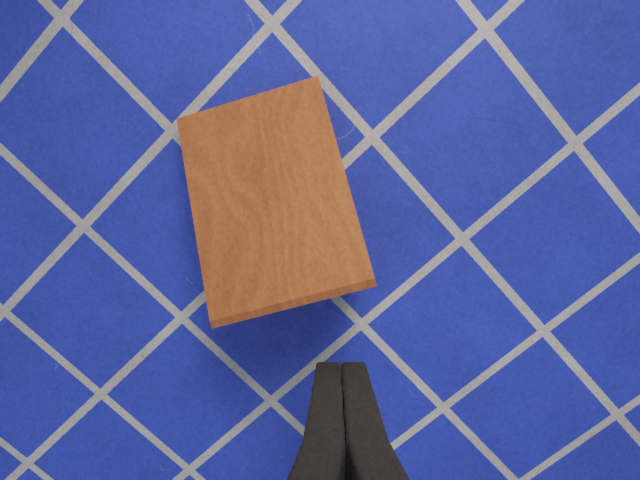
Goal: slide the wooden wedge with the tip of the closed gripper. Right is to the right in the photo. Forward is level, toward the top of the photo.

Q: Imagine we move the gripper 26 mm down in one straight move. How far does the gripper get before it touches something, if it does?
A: About 17 mm
